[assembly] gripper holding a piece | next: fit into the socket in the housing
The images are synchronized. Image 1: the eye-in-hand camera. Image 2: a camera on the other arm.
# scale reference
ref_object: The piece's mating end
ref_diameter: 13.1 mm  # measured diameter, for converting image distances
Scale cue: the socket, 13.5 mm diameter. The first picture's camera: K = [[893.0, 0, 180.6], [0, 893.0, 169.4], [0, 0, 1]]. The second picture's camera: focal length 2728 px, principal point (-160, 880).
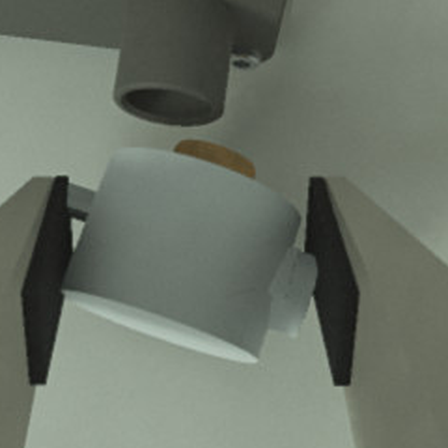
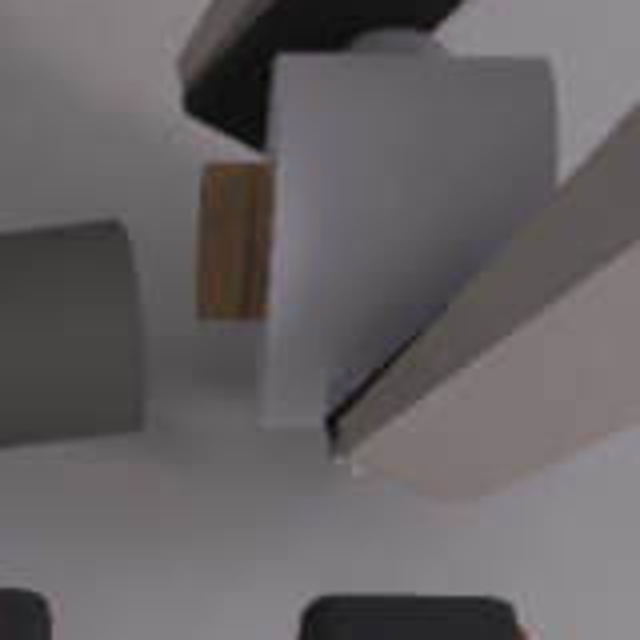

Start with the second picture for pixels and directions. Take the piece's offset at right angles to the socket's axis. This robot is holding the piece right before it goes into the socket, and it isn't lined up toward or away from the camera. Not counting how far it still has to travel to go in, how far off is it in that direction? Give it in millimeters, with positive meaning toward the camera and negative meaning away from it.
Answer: -5.8 mm

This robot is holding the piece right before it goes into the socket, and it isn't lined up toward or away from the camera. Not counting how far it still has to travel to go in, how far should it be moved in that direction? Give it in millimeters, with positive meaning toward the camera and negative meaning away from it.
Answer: +5.8 mm

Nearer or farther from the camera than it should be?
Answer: farther

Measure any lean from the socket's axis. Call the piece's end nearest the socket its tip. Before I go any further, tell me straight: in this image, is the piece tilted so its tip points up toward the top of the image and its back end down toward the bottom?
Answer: Yes

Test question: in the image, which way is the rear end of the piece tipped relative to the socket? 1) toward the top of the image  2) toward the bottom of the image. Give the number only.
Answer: 2

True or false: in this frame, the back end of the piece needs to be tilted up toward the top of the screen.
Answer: True

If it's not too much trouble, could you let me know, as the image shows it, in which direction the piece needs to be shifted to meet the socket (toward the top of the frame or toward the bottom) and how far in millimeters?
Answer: Toward the bottom of the frame, 6.2 mm

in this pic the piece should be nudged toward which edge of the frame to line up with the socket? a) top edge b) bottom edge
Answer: b

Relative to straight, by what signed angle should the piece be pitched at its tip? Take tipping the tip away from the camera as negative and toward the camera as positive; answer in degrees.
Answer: +8°

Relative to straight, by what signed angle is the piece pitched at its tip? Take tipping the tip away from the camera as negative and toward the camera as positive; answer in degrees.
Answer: -8°

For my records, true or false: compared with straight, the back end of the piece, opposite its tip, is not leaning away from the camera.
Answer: True
